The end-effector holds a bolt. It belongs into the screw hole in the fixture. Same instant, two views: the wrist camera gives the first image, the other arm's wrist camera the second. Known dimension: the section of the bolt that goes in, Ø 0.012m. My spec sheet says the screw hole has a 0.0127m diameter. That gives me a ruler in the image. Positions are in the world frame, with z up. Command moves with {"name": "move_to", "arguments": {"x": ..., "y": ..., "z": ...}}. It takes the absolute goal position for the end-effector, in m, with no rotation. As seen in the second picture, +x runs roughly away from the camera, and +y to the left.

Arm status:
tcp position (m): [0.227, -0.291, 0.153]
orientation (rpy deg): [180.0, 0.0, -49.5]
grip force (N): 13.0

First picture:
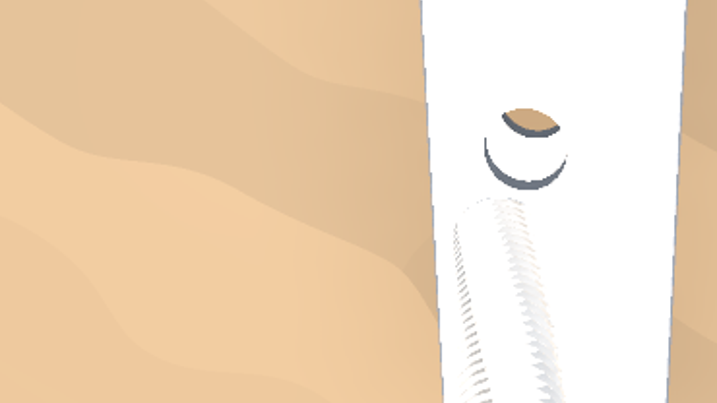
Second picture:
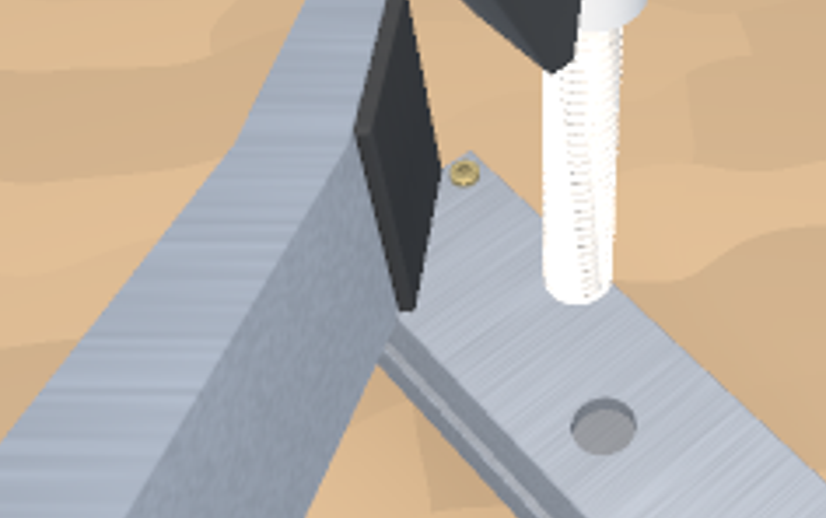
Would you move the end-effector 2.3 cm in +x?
{"name": "move_to", "arguments": {"x": 0.250, "y": -0.291, "z": 0.153}}
